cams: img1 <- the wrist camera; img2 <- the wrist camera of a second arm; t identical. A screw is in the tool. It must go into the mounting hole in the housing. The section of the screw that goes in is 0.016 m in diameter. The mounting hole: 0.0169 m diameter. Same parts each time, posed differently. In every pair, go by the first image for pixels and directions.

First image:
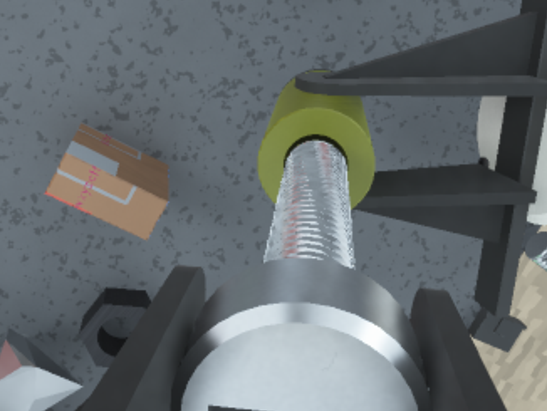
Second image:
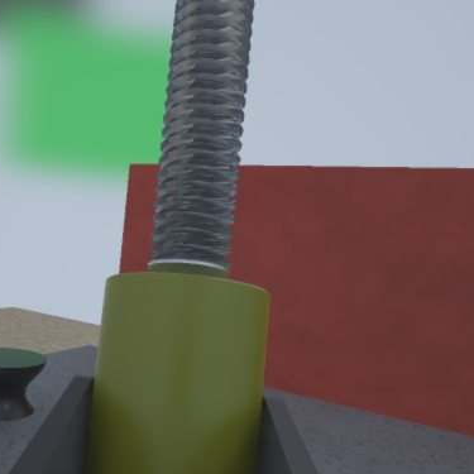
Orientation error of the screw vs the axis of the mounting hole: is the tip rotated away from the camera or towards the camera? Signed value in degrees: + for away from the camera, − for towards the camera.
0.0

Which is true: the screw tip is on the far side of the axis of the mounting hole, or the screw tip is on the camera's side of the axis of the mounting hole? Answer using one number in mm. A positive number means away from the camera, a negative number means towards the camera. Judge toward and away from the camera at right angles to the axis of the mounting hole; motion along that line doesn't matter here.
0.0

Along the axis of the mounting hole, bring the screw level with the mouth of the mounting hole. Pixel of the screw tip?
(315, 165)

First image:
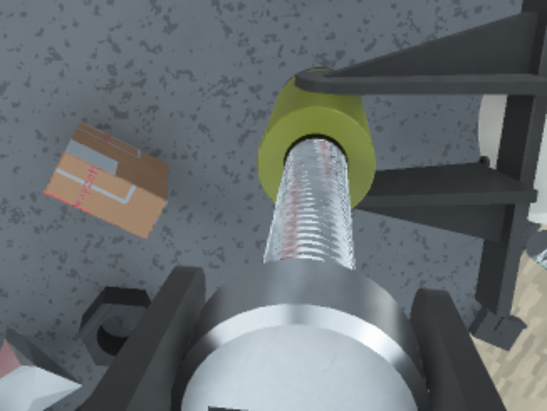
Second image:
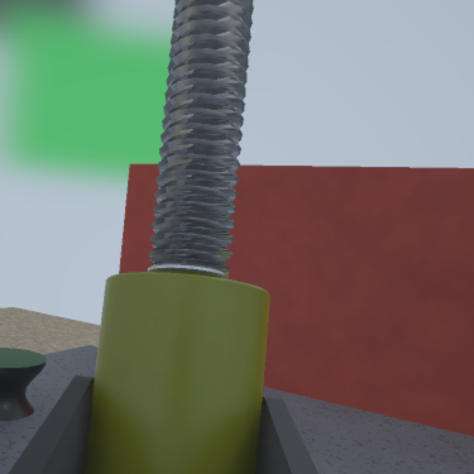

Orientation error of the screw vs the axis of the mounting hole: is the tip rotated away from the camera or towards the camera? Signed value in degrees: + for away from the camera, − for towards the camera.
-0.2

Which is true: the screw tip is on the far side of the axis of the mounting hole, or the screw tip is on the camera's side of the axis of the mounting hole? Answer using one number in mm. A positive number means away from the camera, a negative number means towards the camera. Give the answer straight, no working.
0.0

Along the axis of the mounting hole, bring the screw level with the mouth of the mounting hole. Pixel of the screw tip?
(315, 165)

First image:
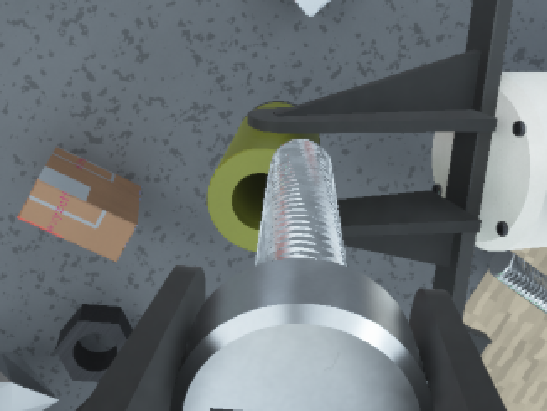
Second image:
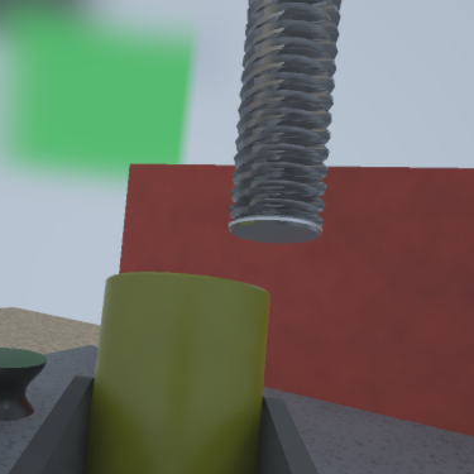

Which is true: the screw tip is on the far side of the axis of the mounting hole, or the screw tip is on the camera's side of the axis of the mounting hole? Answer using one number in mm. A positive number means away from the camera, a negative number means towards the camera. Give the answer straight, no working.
-14.9

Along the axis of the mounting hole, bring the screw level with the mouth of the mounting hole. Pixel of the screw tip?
(301, 157)
